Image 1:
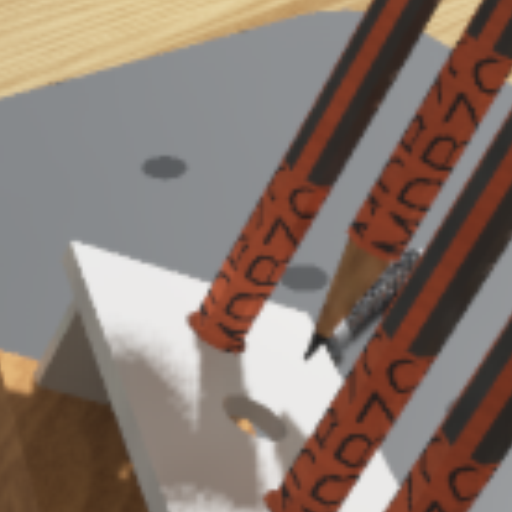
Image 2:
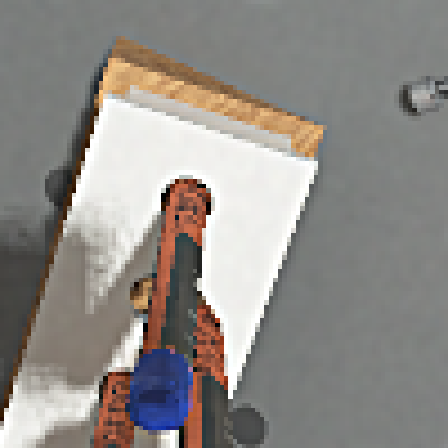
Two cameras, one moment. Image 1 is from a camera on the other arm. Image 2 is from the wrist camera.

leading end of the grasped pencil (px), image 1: [305, 360]
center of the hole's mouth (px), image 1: [255, 417]
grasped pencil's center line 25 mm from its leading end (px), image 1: [399, 200]
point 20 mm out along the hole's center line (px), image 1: [329, 293]
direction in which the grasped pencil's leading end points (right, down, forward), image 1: [-0.46, 0.82, 0.34]
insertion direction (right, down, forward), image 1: [-0.45, 0.80, 0.41]
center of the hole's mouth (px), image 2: [153, 299]
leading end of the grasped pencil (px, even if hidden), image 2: [197, 291]
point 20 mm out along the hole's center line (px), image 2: [146, 343]
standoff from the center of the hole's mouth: 6.6 mm
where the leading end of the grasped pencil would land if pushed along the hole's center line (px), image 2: [198, 277]
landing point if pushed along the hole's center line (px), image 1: [282, 399]
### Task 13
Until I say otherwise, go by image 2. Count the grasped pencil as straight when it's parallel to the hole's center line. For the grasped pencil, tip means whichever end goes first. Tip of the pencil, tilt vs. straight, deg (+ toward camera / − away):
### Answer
-3°
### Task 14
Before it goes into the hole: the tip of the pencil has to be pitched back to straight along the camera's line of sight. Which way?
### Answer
Toward the lens
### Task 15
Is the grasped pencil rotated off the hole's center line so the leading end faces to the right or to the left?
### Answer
left
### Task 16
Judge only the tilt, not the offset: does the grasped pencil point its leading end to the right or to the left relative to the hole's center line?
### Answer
left
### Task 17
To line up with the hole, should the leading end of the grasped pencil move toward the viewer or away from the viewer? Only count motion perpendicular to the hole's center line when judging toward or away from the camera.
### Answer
away
